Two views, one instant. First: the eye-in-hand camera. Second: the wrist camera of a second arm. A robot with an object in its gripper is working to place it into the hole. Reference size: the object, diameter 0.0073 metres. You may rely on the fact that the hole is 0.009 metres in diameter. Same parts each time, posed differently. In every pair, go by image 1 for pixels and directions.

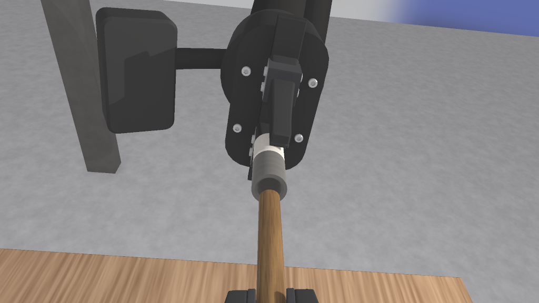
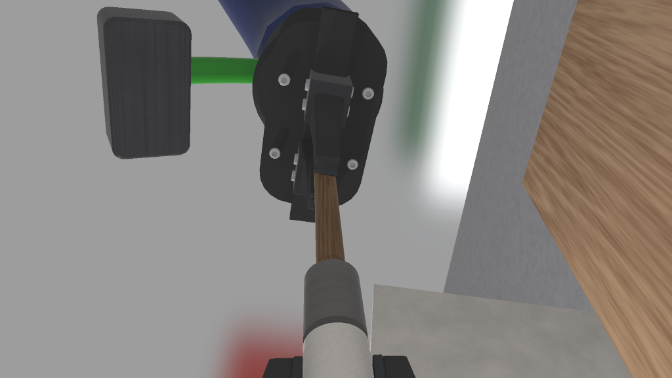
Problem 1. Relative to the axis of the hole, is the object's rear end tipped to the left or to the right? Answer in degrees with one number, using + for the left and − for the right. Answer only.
0.0
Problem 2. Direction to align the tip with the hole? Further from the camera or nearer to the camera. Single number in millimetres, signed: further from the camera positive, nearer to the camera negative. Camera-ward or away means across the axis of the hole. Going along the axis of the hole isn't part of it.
0.0
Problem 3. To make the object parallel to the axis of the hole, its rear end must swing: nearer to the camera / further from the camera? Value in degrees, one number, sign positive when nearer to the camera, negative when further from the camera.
0.0
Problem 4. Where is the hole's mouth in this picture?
[269, 189]
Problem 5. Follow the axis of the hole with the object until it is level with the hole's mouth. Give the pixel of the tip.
[269, 189]

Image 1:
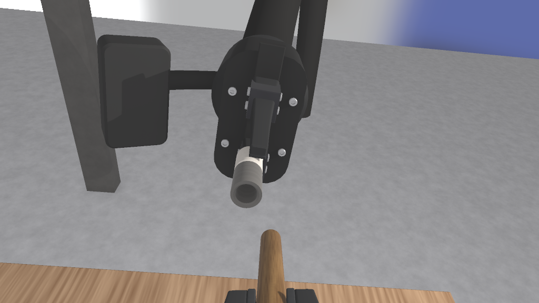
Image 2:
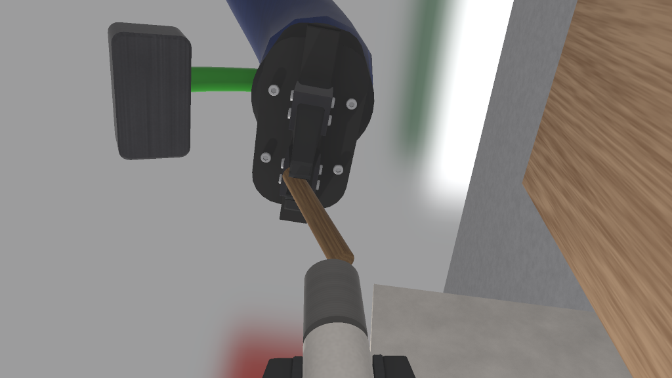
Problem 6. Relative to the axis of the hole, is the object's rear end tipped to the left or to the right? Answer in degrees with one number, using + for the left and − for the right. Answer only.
1.3
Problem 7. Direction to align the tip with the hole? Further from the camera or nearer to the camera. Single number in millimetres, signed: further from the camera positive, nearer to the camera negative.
-5.2
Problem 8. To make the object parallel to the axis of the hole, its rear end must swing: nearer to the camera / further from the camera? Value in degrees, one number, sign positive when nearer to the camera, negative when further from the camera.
-18.3
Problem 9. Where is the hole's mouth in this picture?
[246, 194]
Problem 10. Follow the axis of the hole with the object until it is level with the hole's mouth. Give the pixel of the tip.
[270, 206]

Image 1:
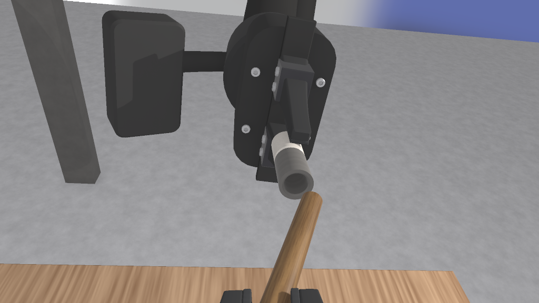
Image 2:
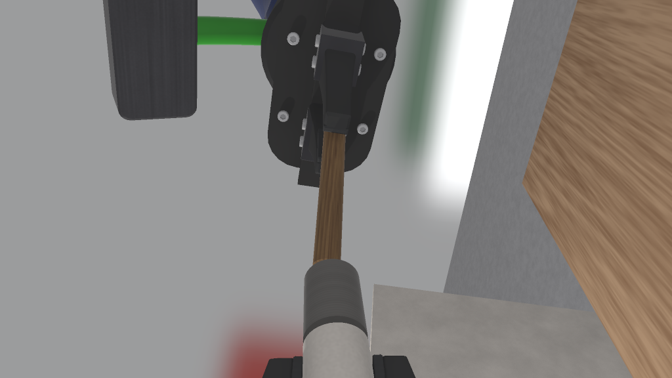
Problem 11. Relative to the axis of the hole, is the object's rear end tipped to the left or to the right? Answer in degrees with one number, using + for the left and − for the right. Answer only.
21.2
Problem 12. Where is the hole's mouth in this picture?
[296, 184]
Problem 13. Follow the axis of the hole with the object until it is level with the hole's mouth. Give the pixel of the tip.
[306, 183]

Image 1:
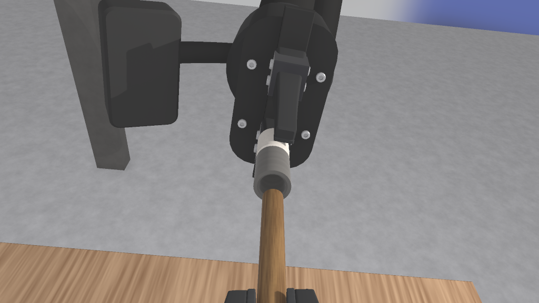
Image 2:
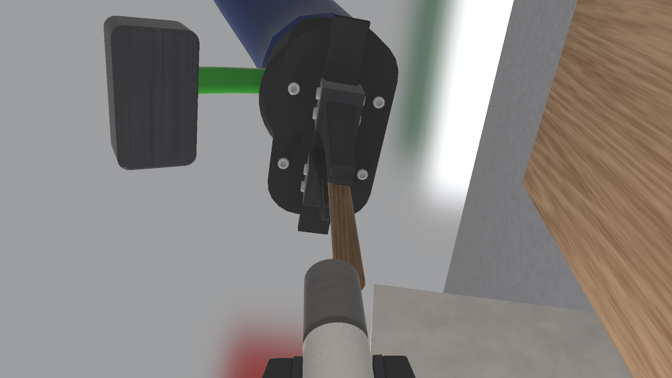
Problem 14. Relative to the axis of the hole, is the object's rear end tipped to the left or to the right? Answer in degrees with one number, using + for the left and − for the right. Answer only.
-0.1
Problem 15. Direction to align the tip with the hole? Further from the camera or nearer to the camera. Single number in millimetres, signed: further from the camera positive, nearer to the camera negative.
-4.4
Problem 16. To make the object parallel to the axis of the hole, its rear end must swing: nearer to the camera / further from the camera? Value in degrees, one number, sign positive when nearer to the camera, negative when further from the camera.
0.2
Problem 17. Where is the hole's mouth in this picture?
[272, 186]
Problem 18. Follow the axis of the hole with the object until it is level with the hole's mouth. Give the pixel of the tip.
[272, 197]
